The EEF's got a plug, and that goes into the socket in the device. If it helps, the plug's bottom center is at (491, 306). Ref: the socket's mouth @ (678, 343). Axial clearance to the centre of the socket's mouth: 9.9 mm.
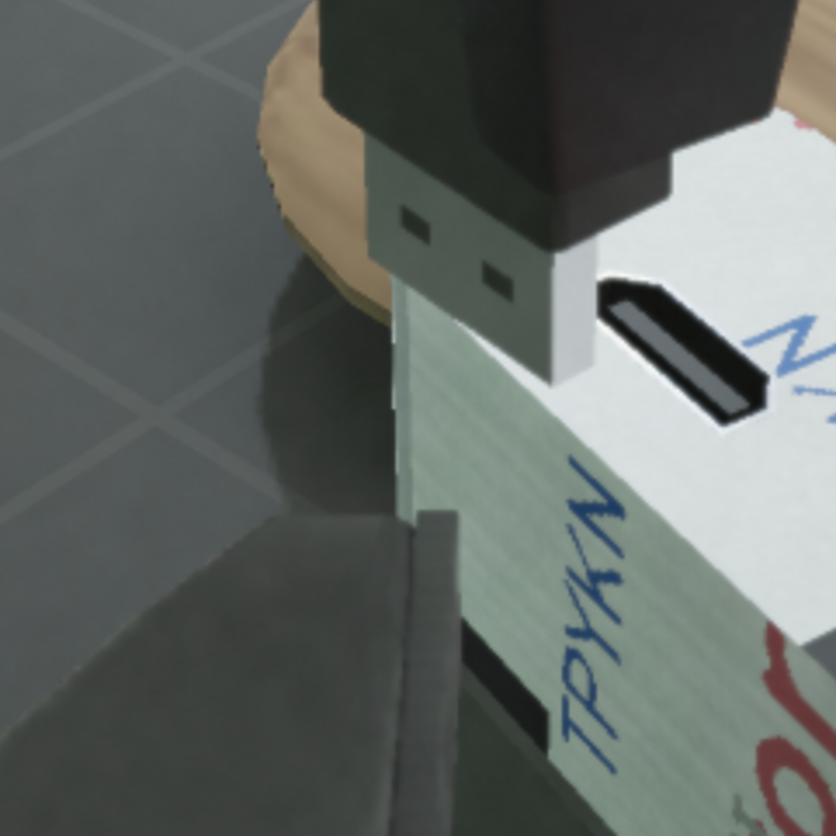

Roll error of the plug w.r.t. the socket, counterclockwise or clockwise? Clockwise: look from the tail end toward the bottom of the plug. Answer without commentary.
Counterclockwise

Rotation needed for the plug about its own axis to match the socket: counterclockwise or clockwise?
Clockwise

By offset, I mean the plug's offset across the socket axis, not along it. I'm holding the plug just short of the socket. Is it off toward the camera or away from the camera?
It's off toward the camera.

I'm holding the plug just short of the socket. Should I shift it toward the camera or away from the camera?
I should shift it away from the camera.
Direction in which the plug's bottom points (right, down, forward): [-0.01, 0.85, 0.52]
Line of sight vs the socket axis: 53°
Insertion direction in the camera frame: [-0.01, 0.85, 0.52]
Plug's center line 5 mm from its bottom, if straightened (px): (491, 222)
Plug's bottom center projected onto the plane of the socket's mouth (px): (491, 462)
